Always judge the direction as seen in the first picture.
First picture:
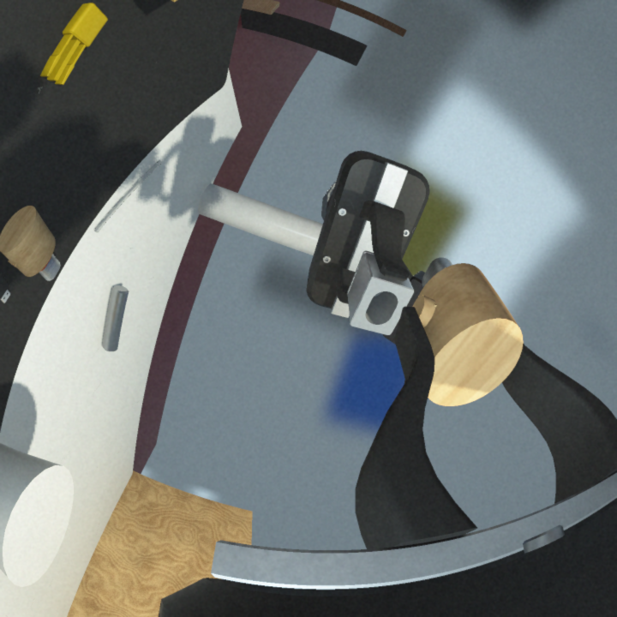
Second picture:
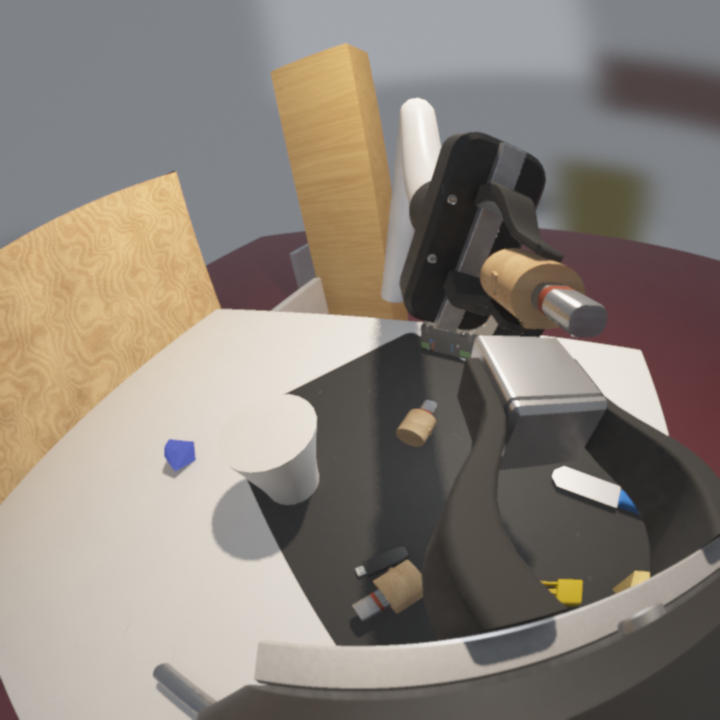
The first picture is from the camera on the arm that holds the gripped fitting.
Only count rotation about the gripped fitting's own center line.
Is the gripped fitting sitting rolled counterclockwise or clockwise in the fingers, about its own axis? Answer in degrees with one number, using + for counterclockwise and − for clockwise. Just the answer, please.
-15.8
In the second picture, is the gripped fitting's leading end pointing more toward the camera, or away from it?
toward
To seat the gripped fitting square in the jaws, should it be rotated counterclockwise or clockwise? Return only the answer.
counterclockwise
